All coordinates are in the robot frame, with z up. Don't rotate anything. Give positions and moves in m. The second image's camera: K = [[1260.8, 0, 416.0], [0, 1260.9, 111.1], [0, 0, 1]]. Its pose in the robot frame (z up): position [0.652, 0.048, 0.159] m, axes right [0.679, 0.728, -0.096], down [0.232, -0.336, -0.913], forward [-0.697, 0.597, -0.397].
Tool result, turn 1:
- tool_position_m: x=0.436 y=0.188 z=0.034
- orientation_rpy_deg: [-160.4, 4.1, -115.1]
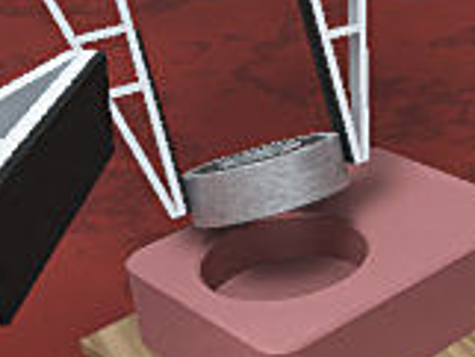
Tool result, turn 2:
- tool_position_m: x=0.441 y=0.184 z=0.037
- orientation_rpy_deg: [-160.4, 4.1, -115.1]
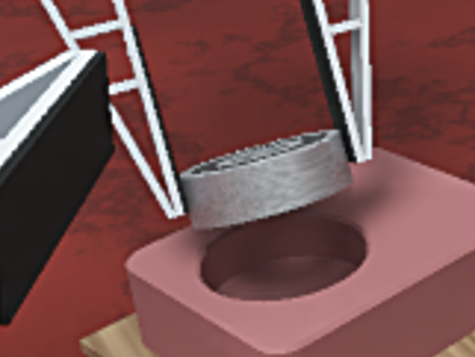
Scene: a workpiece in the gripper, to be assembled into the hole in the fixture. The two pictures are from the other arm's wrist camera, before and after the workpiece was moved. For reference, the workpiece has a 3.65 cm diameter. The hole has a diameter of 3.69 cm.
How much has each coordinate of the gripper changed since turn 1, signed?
x=0.005 y=-0.004 z=0.003
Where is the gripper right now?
x=0.441 y=0.184 z=0.037
